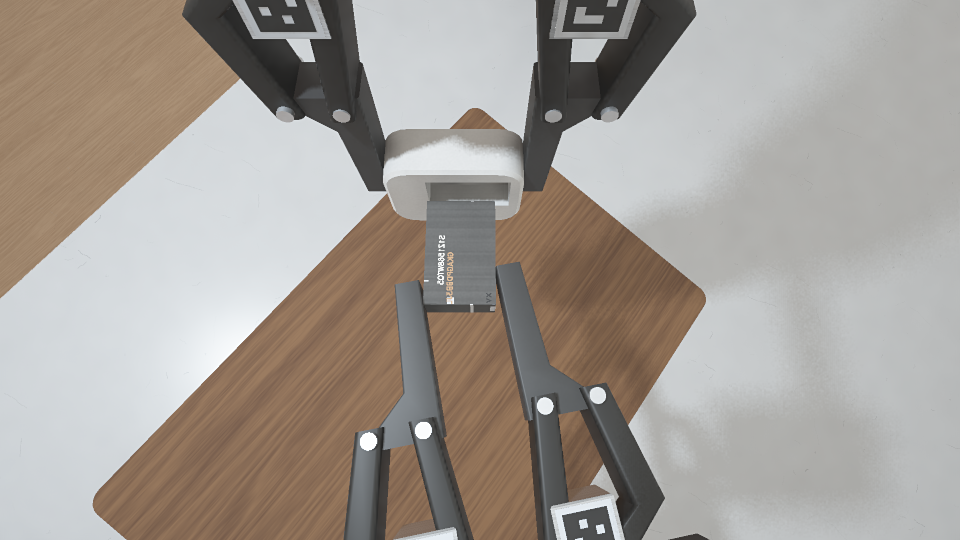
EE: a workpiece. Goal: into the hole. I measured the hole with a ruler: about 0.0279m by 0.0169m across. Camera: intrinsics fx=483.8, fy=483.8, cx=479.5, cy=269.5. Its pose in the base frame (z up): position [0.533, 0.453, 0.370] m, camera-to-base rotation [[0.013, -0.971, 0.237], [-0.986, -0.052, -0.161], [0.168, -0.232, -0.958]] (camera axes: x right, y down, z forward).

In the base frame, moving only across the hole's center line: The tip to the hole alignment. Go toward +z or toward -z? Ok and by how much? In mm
0 mm

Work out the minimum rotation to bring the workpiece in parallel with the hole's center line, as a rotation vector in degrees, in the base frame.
[0, 0, 0]

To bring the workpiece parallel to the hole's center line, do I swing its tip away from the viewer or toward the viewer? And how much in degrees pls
0°

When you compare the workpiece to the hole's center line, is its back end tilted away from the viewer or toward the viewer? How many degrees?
0°

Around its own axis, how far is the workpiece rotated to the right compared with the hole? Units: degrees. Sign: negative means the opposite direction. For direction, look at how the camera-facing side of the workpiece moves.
0

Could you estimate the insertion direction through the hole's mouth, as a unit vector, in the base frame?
[1.00, 0.00, -0.08]

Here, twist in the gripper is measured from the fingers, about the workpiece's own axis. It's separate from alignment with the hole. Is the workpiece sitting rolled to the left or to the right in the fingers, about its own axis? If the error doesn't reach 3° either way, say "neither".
neither

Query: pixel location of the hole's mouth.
[468, 194]

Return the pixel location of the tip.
[461, 208]

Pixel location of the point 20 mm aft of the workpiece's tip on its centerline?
[460, 264]

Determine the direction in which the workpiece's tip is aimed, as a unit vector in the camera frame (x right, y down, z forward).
[0.00, -0.95, 0.31]

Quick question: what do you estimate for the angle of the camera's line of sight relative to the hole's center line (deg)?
63

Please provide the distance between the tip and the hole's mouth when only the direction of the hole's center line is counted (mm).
5

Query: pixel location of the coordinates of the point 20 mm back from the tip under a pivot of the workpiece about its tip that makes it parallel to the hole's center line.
[461, 264]

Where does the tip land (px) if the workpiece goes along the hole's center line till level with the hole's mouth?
[461, 194]
